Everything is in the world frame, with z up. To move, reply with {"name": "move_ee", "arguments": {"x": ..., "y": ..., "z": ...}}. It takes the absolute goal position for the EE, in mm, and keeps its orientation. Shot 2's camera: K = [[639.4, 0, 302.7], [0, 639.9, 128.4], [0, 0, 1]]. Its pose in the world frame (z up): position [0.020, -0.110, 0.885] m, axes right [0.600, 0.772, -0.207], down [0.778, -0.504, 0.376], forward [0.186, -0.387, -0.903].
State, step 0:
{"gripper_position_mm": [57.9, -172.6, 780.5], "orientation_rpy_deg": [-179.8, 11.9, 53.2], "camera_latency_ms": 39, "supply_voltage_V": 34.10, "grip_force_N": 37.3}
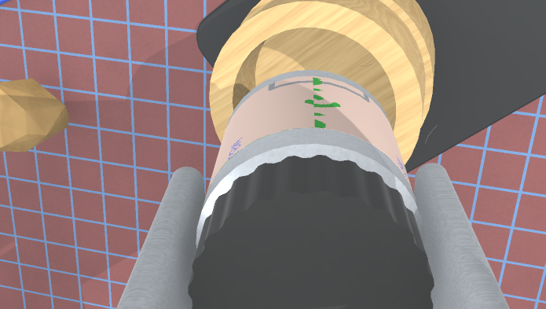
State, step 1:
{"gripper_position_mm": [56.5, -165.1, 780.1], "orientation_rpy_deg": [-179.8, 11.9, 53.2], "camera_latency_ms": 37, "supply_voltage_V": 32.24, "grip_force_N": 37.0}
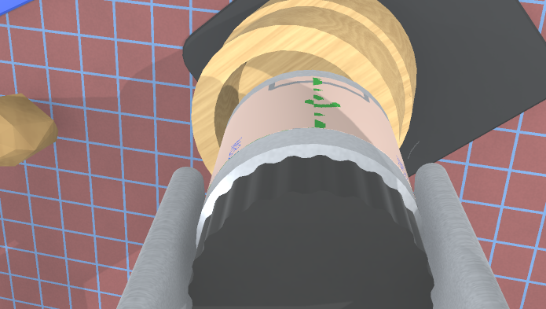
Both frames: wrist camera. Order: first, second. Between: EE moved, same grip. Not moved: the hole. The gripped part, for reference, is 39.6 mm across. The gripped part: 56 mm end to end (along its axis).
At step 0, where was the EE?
[57.9, -172.6, 780.5]

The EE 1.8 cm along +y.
{"name": "move_ee", "arguments": {"x": 56.5, "y": -147.1, "z": 780.1}}
